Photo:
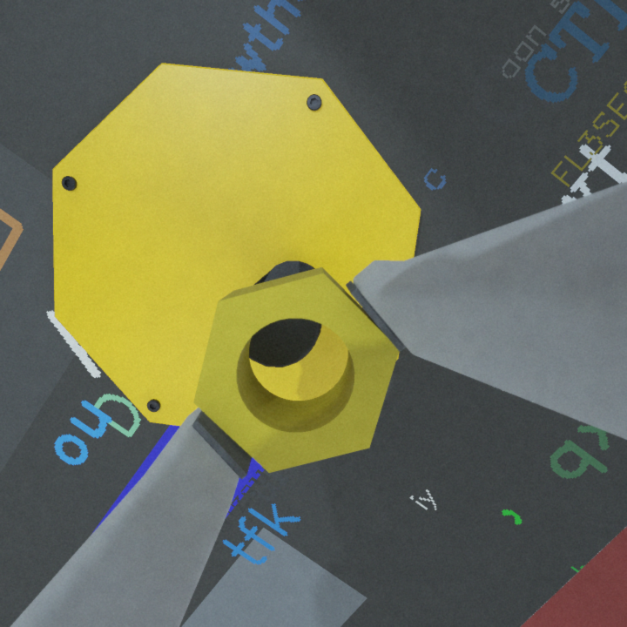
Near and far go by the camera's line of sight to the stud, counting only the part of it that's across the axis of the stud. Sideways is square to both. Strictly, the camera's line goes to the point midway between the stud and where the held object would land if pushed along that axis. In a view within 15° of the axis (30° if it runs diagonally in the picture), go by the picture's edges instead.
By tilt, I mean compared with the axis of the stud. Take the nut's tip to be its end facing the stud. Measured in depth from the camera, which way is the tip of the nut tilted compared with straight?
Away from the camera

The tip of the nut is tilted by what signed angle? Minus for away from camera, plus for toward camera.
-5°

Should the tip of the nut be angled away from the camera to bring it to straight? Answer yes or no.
no

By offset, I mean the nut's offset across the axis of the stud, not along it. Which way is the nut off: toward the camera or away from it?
Away from the camera, 1.9 mm.

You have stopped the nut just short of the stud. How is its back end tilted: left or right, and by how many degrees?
Right, 2°

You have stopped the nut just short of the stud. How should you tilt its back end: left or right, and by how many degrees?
Left, 2°

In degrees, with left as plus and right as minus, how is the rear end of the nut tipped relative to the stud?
-2°

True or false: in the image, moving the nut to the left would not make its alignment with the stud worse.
True

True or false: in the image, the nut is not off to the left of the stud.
True
